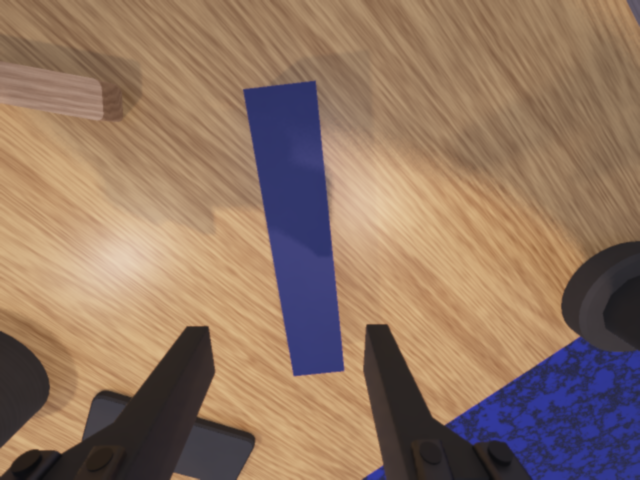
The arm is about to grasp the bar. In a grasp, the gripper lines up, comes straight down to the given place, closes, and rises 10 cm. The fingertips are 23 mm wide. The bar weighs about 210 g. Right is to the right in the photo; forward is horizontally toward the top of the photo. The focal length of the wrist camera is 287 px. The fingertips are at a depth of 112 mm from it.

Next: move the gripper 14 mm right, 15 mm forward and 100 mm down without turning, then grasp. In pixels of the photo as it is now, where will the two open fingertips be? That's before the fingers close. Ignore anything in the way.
[277, 232] and [361, 232]

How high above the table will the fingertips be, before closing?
11 mm

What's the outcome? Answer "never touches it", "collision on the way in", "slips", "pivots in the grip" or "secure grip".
collision on the way in

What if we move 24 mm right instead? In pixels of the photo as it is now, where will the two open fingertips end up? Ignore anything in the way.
[275, 349] and [426, 347]

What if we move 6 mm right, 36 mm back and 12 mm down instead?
[244, 395] and [369, 393]

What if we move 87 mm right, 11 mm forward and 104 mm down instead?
[379, 235] and [460, 235]
